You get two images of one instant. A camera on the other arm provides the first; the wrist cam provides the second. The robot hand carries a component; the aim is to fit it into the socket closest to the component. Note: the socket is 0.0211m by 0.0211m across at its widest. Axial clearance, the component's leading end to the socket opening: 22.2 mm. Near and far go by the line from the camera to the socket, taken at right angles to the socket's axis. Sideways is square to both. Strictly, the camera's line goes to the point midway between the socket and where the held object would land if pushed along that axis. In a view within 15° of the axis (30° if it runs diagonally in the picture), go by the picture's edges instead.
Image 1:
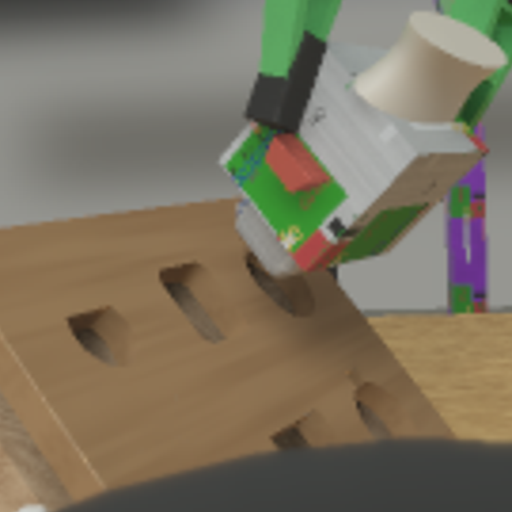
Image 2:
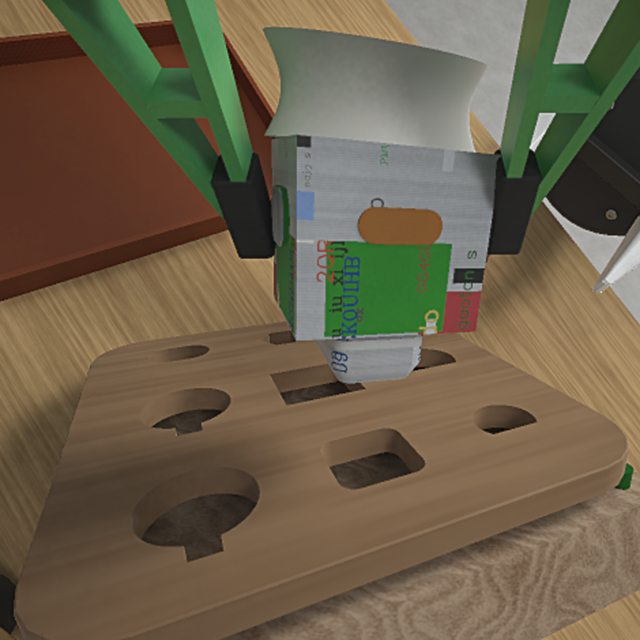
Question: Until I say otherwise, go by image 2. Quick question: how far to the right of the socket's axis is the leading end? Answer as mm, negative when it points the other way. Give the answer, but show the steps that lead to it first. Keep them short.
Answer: Leading end at (365, 366), socket at (371, 455)
Gap along the axis ≈ 22.2 mm
Pushed straight in, it lands at (368, 450)
Its miss has a component of 2.4 px to the left
Scale that way ≈ 4.15 px/mm
Offset = 2.4 / 4.15 = 0.6 mm
=> -0.6
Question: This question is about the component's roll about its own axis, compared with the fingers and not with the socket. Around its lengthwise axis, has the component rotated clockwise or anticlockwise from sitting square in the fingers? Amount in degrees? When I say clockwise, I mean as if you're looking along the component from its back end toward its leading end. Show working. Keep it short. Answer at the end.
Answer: Across its leading end, its midline runs from (331, 369) to (397, 364)
Square in the fingers, that would run from (330, 364) to (400, 369)
So it's rolled about 20° anticlockwise
=> Anticlockwise, 20°
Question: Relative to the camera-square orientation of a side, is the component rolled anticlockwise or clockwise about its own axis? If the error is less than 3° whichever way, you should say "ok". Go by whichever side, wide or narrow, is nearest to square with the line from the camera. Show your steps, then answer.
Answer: Across its leading end, its midline runs from (331, 369) to (397, 364)
Square to the camera, that would run from (330, 364) to (400, 368)
So it's rolled about 19° anticlockwise
=> Anticlockwise
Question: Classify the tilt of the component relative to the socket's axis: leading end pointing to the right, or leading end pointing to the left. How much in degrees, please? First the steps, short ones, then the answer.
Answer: Leading end at (365, 366)
50 mm back along its center line: (379, 122)
If it were straight, that would be at (356, 121)
The difference has a component of 23.6 px to the right
At about 5.33 px/mm, that's 23.6 / 5.33 = 4.4 mm
Its back end leans asin(4.4 / 50) = 5° that way, so its leading end points to the left
=> Left, 5°
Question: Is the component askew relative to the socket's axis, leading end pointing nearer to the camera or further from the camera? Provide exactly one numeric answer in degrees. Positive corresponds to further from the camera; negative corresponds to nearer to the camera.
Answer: 0
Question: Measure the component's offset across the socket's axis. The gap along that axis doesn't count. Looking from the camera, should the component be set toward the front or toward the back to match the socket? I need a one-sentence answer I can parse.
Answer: It should be set toward the front.
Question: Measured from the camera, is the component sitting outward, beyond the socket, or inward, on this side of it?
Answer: Outward
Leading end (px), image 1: (273, 247)
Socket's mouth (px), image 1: (204, 301)
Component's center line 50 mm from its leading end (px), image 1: (423, 82)
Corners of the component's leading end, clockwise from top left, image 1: (231, 223), (272, 217), (312, 270), (274, 279)
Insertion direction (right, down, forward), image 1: [-0.61, 0.63, 0.49]
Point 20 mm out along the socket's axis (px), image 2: (368, 379)
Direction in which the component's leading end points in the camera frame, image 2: [-0.08, 0.93, 0.36]
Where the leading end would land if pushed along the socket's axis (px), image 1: (209, 309)
